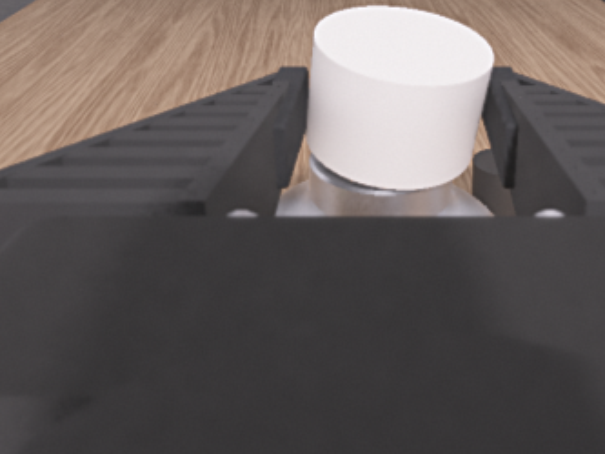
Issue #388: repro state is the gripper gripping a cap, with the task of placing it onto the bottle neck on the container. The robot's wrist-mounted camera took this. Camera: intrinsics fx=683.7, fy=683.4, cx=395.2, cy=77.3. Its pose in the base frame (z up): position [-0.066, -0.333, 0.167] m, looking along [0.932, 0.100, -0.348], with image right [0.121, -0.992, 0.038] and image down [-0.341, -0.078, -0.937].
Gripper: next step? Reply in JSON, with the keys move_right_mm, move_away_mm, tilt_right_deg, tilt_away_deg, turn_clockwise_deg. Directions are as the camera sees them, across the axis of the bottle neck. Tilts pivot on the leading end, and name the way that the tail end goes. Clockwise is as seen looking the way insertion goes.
{"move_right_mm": -1.6, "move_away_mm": 1.1, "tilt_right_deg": -6, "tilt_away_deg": 7, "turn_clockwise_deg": 0}
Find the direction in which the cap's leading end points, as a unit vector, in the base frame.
[0.11, 0.11, -0.99]
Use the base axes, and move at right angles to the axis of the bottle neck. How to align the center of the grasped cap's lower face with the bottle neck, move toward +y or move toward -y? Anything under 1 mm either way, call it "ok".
+y
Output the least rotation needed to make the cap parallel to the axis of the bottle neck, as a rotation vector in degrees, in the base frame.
[-6, 7, 0]
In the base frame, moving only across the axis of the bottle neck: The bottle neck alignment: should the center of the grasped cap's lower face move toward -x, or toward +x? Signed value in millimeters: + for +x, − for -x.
0.9
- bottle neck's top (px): [381, 155]
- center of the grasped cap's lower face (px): [389, 138]
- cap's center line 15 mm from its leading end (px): [397, 83]
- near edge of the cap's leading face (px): [386, 189]
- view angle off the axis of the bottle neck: 63 degrees
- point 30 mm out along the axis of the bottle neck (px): [385, 36]
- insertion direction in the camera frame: [-0.04, 0.94, 0.35]
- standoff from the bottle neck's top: 5.1 mm
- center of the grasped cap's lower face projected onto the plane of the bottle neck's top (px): [388, 158]
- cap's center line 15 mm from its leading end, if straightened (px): [391, 79]
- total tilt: 9 degrees
